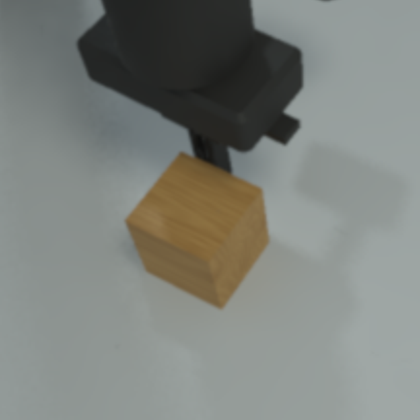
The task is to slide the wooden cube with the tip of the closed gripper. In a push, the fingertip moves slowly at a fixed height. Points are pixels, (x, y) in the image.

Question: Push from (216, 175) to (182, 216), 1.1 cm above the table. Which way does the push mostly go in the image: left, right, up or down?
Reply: down

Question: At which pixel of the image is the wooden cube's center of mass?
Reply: (201, 232)

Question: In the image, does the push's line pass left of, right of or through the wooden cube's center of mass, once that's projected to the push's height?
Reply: Left of it

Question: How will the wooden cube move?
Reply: It slides, and turns counterclockwise by about 25° (seen from above).
